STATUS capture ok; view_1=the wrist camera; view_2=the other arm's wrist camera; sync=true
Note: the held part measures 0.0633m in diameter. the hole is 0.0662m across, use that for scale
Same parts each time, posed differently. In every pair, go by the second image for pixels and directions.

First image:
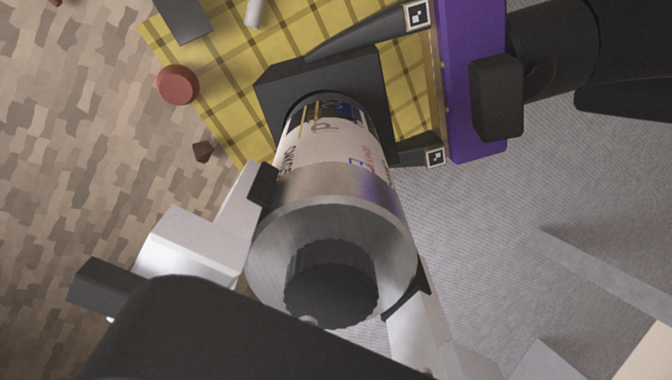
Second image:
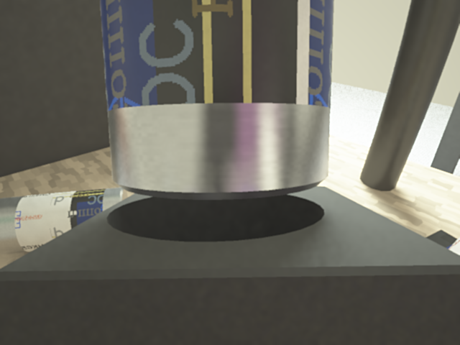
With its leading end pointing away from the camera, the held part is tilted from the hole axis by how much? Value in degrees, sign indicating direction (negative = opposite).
2

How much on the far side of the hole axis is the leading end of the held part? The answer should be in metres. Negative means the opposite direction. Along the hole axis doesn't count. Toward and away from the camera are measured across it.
-0.0024
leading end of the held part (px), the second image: x=221, y=178
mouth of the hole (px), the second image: x=217, y=207
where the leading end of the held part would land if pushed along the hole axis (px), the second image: x=222, y=208

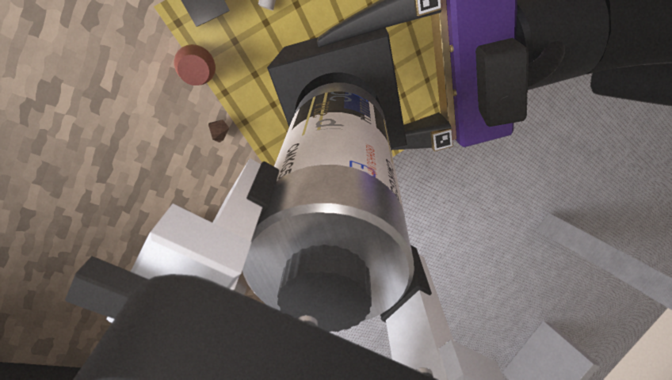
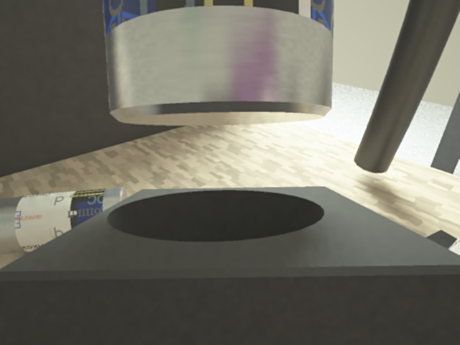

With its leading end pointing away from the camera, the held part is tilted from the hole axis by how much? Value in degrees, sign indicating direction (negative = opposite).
0

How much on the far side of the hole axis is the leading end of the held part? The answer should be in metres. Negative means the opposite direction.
-0.0027
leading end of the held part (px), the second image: x=222, y=120
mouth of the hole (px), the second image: x=217, y=207
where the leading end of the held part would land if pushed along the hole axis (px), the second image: x=223, y=208
